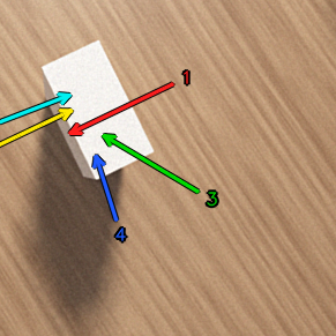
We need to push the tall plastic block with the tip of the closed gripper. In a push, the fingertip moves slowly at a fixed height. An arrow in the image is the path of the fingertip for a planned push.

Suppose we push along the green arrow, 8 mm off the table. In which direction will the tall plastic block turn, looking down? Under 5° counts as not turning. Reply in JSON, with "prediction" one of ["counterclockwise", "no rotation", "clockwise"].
{"prediction": "clockwise"}
